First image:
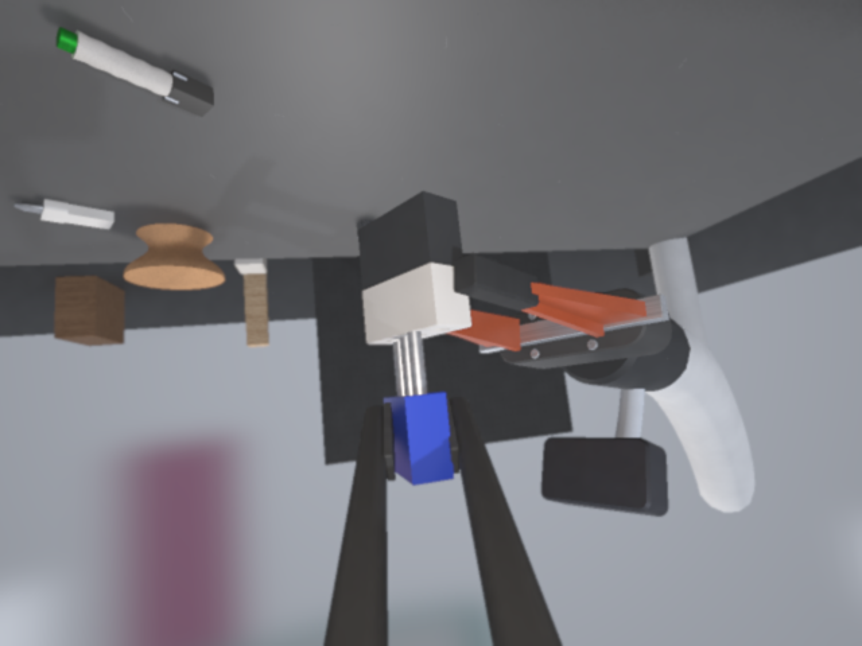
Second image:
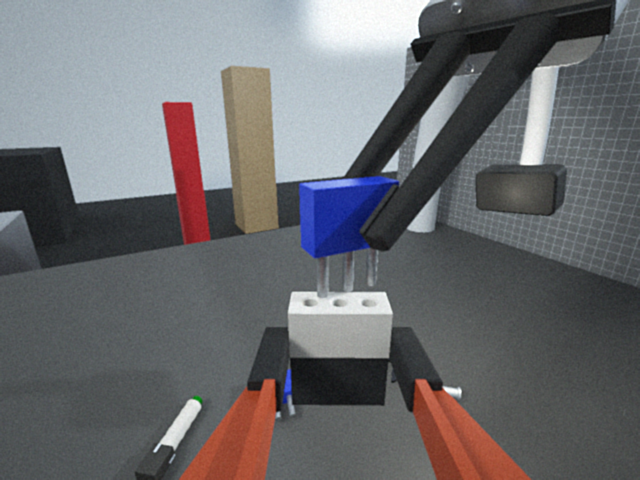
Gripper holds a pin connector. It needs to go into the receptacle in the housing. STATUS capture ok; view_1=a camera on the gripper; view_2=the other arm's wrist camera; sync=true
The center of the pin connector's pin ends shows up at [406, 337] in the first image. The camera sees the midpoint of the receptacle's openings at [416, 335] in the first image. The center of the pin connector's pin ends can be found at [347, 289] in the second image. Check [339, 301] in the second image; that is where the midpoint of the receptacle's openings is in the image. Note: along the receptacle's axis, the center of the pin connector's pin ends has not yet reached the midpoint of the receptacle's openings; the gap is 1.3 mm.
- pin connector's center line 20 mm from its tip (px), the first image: [411, 394]
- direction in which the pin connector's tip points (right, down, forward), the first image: [-0.10, -0.98, 0.15]
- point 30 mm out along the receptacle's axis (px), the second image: [340, 233]
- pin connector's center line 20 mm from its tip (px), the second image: [348, 246]
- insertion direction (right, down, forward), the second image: [0.00, 0.94, 0.35]
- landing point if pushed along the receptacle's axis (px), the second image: [347, 291]
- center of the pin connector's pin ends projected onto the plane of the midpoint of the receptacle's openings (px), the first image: [405, 333]

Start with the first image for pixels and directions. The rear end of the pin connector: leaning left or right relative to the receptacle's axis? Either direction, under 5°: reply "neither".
neither

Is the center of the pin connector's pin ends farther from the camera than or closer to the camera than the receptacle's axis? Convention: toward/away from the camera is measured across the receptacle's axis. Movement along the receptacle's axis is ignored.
closer

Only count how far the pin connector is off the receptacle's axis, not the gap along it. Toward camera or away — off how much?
8.4 mm toward the camera.

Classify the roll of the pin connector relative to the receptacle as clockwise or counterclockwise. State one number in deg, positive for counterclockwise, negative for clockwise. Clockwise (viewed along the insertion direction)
26.3

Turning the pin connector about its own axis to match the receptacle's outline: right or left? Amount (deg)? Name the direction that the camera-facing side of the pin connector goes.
26.3° right

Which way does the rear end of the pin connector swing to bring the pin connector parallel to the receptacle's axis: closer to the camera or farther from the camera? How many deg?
0.1° closer

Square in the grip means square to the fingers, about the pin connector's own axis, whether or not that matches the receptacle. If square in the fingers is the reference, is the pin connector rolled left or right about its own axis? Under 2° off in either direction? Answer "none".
right

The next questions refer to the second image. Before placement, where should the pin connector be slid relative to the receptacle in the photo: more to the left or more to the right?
It should be slid more to the left.

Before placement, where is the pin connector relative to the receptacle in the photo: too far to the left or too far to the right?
It's too far to the right.
